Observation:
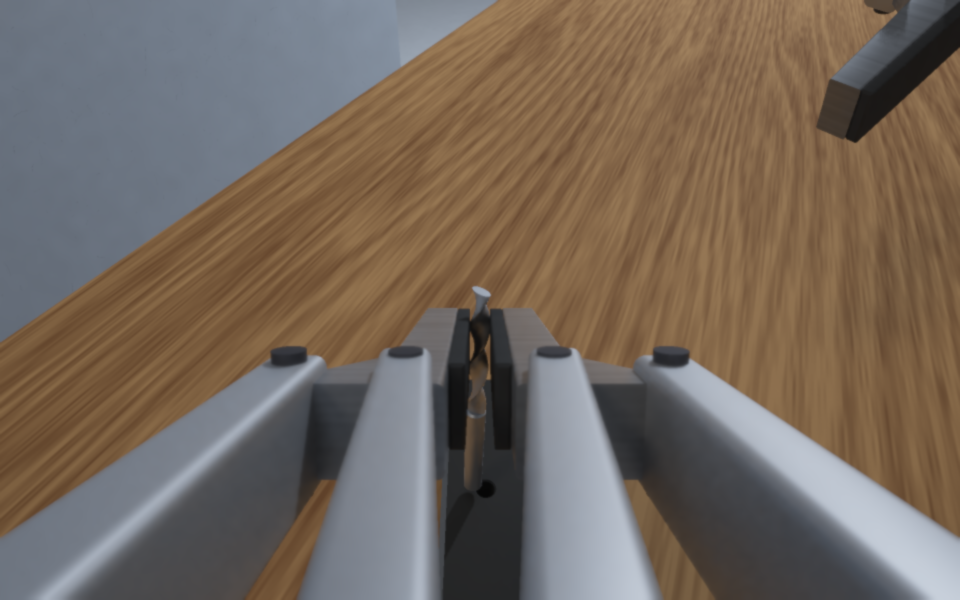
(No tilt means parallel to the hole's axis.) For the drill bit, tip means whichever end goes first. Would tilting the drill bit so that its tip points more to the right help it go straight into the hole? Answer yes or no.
yes
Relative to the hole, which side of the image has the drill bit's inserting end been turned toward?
Left
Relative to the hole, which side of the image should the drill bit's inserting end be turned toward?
Right
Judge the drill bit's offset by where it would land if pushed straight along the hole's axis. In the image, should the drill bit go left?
No
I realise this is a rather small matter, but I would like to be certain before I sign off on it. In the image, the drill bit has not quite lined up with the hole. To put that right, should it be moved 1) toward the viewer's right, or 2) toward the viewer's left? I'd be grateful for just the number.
1
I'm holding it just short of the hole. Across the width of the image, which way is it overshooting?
To the left.
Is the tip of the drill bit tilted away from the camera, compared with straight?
No
